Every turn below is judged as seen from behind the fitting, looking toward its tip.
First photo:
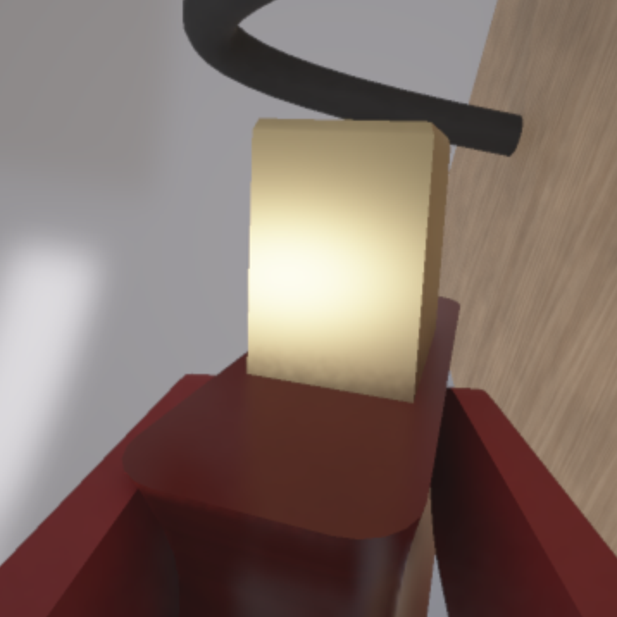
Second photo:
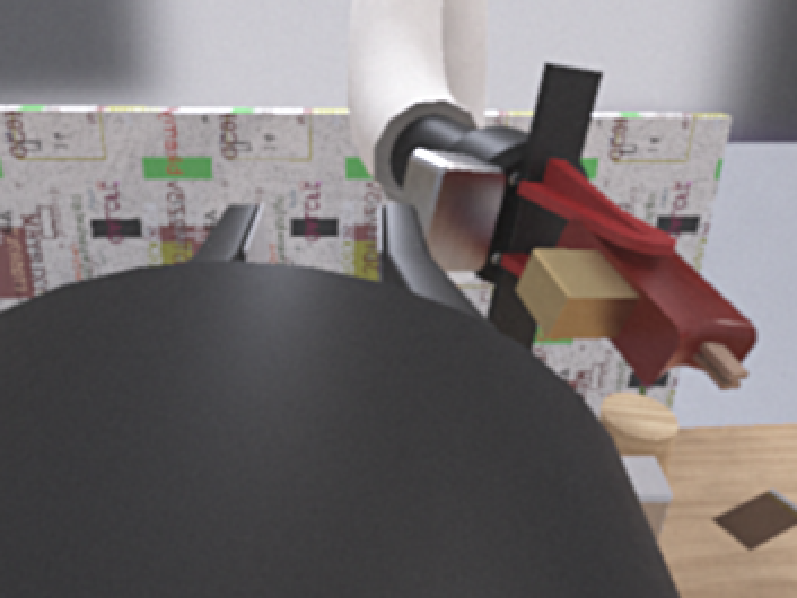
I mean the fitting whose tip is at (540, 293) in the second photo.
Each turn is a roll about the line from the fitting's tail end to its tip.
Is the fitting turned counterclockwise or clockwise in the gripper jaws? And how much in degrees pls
counterclockwise, 15.3°
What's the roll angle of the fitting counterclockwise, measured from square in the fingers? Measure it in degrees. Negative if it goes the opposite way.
15.3
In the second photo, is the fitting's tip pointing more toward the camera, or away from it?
toward
